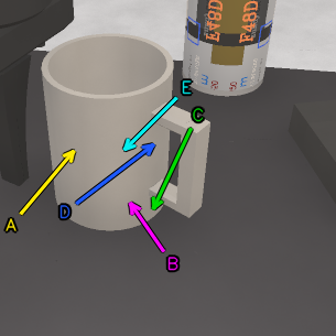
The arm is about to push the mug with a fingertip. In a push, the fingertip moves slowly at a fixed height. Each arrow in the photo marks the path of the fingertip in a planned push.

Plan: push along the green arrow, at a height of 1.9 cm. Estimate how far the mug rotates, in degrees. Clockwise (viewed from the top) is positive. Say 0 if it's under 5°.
37
